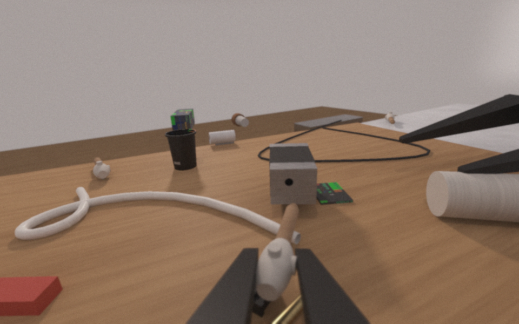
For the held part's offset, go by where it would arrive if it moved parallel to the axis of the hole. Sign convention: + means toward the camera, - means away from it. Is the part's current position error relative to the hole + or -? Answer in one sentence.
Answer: The error is -.
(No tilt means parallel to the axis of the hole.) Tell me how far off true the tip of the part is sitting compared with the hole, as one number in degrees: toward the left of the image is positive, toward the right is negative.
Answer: -13.2°
